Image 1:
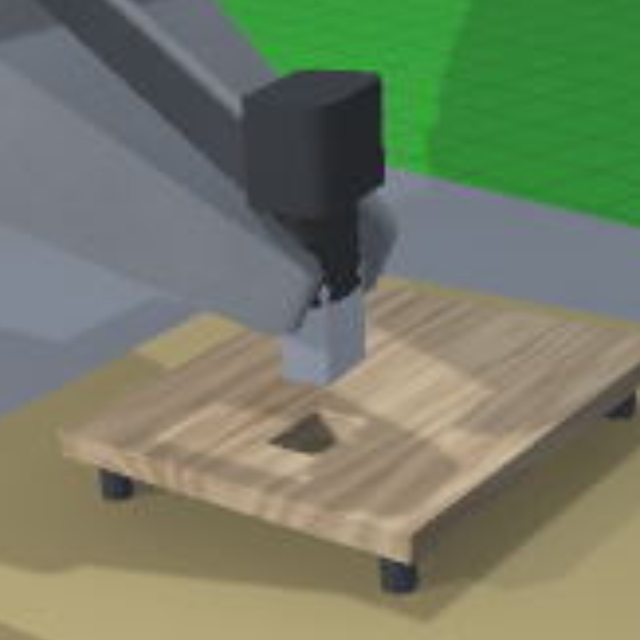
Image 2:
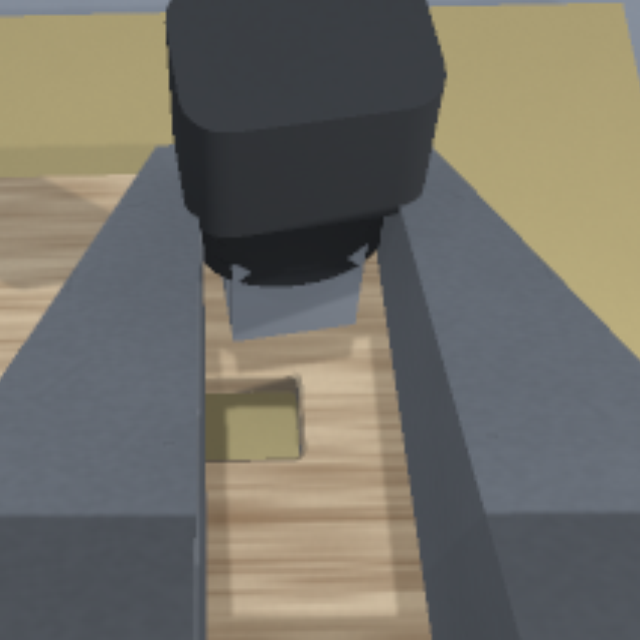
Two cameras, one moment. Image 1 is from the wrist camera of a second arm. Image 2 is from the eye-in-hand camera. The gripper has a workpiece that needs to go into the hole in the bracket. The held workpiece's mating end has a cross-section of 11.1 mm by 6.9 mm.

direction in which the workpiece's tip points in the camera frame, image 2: [0.01, 0.55, 0.83]

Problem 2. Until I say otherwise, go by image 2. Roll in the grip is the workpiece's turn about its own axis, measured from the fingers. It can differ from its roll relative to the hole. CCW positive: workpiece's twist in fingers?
+7.7°

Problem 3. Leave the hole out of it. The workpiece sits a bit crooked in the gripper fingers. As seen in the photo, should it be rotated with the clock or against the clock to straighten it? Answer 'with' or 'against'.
with

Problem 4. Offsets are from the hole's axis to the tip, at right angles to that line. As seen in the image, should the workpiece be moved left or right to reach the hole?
Left
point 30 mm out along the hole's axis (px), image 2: (233, 270)
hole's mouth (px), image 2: (234, 416)
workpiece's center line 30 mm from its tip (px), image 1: (315, 158)
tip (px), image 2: (287, 301)
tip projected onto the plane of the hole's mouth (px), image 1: (329, 454)
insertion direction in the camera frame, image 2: [0.01, 0.55, 0.83]

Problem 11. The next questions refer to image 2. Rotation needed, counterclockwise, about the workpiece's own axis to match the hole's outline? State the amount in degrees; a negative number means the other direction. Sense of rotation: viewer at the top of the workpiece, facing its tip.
-7.7

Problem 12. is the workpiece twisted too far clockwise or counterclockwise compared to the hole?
counterclockwise
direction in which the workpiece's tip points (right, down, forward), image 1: [0.10, 0.91, 0.39]

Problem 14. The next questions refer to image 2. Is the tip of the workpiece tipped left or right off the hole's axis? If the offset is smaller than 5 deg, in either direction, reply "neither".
neither
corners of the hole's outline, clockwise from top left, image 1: (266, 441), (318, 409), (366, 422), (315, 455)
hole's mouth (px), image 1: (316, 431)
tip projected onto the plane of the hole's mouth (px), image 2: (283, 360)
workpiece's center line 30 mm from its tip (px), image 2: (298, 118)

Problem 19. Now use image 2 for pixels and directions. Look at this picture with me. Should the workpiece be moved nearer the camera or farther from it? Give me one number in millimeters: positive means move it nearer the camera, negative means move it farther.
+6 mm
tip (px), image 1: (325, 369)

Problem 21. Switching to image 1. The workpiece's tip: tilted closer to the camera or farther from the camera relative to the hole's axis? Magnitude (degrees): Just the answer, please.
0.0 deg

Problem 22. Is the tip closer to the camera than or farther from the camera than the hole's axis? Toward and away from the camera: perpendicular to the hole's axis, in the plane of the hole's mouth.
closer

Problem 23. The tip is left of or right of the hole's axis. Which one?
right

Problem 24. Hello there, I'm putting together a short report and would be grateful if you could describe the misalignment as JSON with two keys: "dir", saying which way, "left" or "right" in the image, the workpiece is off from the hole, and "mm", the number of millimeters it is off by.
{"dir": "right", "mm": 2}
